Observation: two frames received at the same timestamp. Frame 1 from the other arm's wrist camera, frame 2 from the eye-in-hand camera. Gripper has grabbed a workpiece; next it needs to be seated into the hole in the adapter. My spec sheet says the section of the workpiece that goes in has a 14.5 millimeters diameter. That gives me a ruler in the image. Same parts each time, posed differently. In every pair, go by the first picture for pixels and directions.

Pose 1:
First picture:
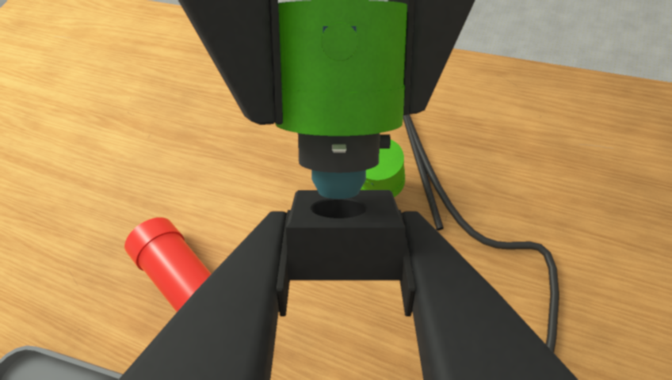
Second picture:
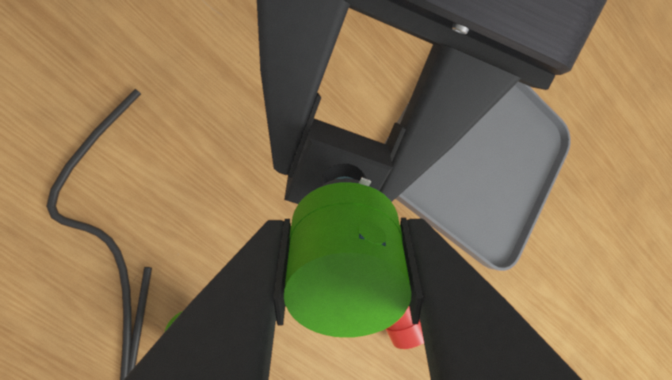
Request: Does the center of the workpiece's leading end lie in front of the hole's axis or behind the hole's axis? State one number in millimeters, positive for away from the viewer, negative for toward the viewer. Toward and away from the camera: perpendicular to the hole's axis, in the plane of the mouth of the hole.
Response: 0.0
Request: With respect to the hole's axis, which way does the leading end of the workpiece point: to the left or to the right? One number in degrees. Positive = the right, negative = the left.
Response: 0
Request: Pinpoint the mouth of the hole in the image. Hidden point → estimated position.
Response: (338, 207)

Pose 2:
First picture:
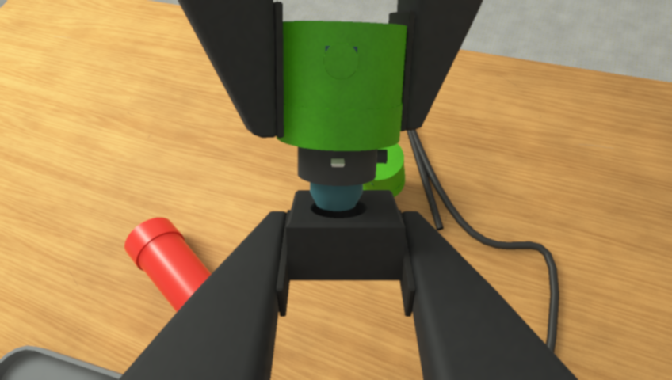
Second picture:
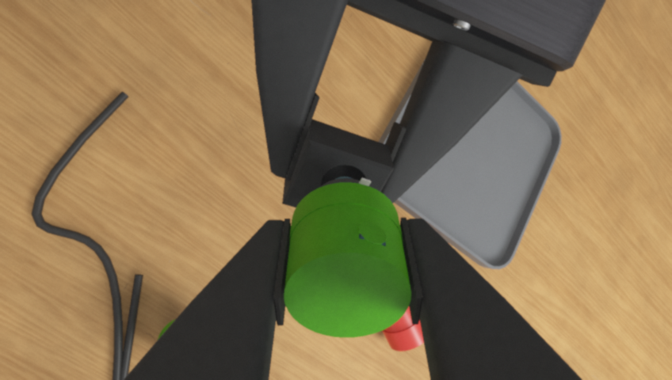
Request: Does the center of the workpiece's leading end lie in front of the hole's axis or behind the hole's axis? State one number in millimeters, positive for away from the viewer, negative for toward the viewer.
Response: 1.8
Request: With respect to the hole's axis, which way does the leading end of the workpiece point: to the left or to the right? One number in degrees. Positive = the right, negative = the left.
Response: -2
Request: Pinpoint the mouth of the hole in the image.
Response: (338, 207)
